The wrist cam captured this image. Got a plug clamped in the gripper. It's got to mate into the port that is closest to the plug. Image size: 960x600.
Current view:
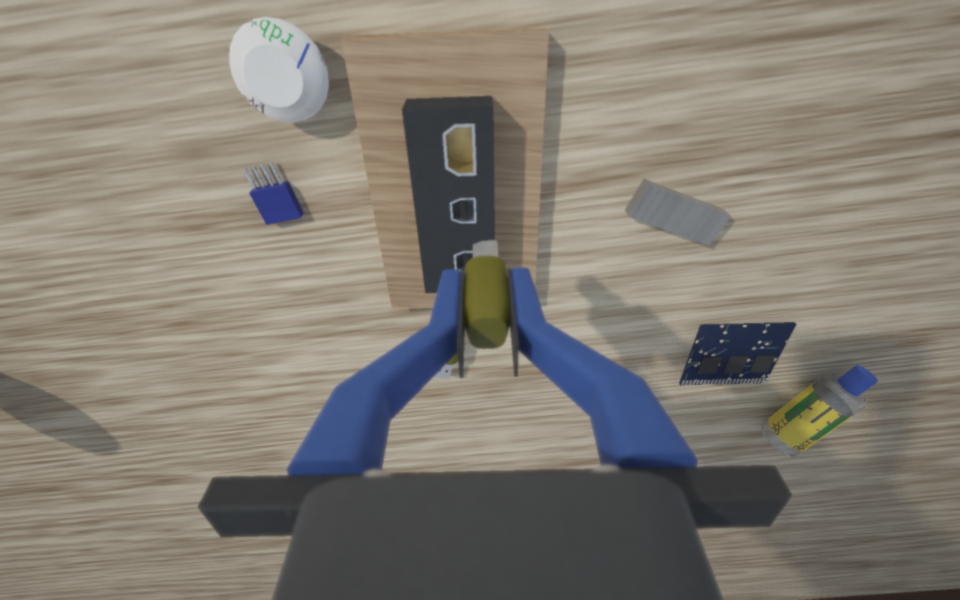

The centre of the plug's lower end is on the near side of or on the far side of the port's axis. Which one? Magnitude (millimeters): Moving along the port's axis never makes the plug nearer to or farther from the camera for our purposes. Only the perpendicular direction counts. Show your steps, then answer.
Tip at (485, 251), port at (463, 211)
Gap along the axis ≈ 28.7 mm
Pushed straight in, it lands at (482, 210)
Its miss has a component of 0.4 px to the near side
Scale that way ≈ 2.55 px/mm
Offset = 0.4 / 2.55 = 0.2 mm
Final answer: near side, 0.2 mm
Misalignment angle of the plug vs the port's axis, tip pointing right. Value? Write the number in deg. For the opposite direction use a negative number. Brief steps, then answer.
Tip at (485, 251)
30 mm back along its center line: (486, 312)
If it were straight, that would be at (488, 312)
The difference has a component of 1.9 px left
At about 3.91 px/mm, that's 1.9 / 3.91 = 0.5 mm
Its rear end leans asin(0.5 / 30) = 1° that way, so its tip points right
Final answer: 1
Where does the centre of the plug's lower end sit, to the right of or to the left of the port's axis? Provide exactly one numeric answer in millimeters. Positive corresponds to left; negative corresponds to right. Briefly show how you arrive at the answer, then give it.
Tip at (485, 251), port at (463, 211)
Gap along the axis ≈ 28.7 mm
Pushed straight in, it lands at (482, 210)
Its miss has a component of 19.8 px right
Scale that way ≈ 2.79 px/mm
Offset = 19.8 / 2.79 = 7.1 mm
Final answer: -7.1
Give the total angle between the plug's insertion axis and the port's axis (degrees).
1°
